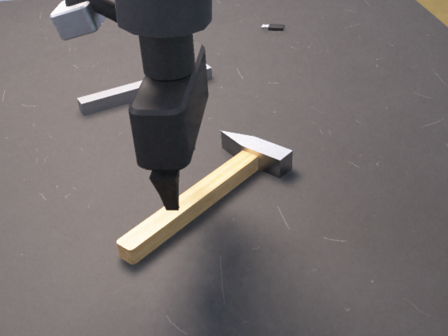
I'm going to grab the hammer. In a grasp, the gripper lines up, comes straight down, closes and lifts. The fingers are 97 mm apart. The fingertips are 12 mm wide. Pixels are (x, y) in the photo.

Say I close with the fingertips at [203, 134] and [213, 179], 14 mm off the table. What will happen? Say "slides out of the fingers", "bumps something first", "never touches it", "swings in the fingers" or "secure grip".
bumps something first
